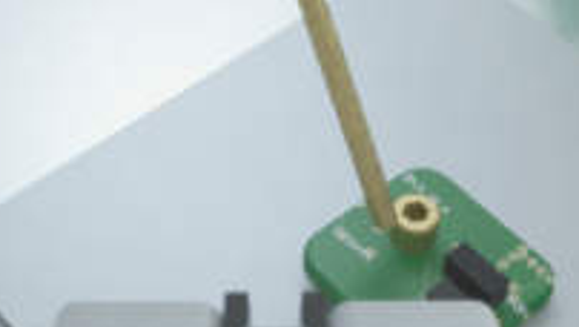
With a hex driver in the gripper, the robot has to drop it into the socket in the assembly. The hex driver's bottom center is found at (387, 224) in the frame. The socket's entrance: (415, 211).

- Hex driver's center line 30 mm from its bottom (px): (324, 39)
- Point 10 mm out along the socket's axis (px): (421, 166)
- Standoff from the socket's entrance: 0.8 mm
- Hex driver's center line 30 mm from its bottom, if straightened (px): (402, 77)
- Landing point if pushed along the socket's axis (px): (387, 227)
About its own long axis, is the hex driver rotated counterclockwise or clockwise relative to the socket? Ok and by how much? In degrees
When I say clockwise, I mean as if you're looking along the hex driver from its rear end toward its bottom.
Hard to tell from this view: probably between 25° clockwise and 9° counterclockwise. I'd look again from closer, or from another side.
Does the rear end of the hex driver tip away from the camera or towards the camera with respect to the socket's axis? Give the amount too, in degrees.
Away, 17°
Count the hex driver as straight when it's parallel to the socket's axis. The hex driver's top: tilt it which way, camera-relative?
Toward the camera.
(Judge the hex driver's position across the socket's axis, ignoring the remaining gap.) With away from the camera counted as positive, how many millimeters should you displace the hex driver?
3.4 mm
